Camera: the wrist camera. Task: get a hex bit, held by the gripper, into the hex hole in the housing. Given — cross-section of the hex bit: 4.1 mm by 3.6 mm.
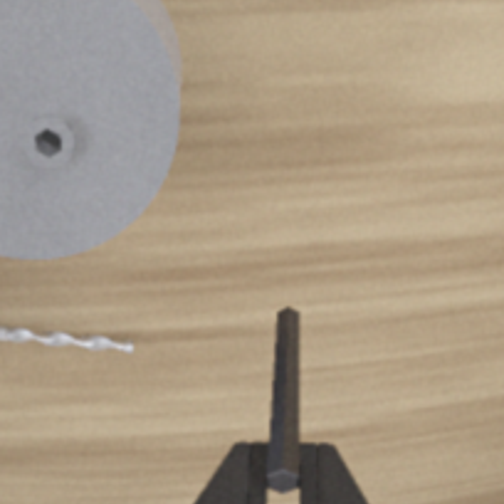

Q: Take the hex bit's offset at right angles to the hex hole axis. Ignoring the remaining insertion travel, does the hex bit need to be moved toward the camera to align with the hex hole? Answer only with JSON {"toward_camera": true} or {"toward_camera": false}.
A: {"toward_camera": true}

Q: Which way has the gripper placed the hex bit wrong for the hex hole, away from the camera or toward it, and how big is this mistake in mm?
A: Away from the camera, 22 mm.

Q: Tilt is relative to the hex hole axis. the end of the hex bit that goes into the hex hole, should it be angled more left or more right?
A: left

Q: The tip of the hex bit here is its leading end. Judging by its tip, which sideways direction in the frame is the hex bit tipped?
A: Right

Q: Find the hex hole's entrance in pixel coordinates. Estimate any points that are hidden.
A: (48, 143)

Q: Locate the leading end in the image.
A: (288, 316)

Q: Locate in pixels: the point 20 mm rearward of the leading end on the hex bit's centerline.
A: (285, 398)

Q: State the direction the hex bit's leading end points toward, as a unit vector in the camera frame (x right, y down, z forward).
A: [0.03, -0.30, 0.95]

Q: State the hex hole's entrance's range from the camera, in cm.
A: 10.3 cm

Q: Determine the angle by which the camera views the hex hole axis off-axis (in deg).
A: 21

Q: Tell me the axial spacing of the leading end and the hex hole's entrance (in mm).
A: 8

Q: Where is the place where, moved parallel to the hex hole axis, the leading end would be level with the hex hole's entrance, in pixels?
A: (281, 289)
